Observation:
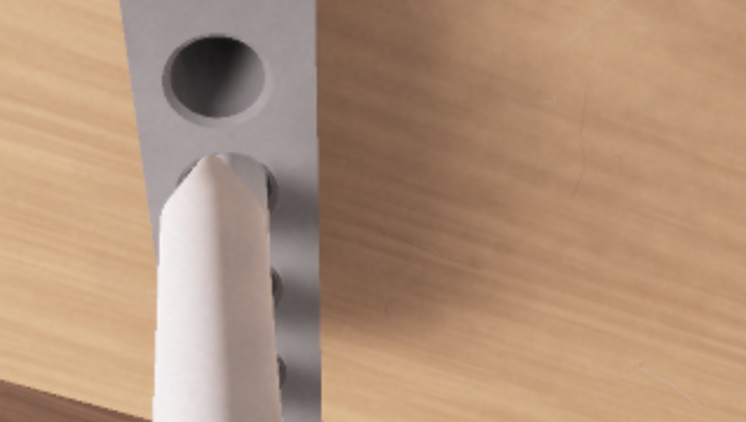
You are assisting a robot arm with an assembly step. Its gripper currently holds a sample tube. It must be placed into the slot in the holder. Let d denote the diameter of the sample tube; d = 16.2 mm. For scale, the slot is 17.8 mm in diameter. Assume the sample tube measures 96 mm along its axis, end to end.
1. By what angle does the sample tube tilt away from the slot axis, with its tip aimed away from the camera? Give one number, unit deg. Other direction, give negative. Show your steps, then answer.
If it were straight, the sample tube would be seen about 36° from end-on
It's seen about 38° from end-on
Its back end leans 38 - 36 = 2° away from the camera, so its tip points towards the camera
So: -2

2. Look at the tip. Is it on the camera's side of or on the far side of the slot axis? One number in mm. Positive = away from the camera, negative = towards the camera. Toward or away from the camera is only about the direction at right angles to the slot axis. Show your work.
Tip at (211, 164), slot at (217, 82)
Gap along the axis ≈ 25.6 mm
Pushed straight in, it lands at (213, 83)
Its miss has a component of 1.6 px away from the camera
Scale that way ≈ 4.61 px/mm
Offset = 1.6 / 4.61 = 0.3 mm
So: 0.3

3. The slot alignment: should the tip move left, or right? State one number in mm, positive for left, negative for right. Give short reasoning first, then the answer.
Tip at (211, 164), slot at (217, 82)
Gap along the axis ≈ 25.6 mm
Pushed straight in, it lands at (213, 83)
Its miss has a component of 4.4 px left
Scale that way ≈ 5.38 px/mm
Offset = 4.4 / 5.38 = 0.8 mm
So: -0.8

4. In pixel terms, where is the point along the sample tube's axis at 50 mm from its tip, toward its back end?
(217, 404)

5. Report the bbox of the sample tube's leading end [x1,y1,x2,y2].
[199, 154, 223, 173]

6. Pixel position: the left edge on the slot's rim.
(169, 81)

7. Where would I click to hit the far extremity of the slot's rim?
(216, 122)

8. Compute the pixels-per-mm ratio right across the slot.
5.4

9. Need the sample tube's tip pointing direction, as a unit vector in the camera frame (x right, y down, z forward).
[0.02, -0.62, 0.78]

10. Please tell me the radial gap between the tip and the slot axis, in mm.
0.9 mm
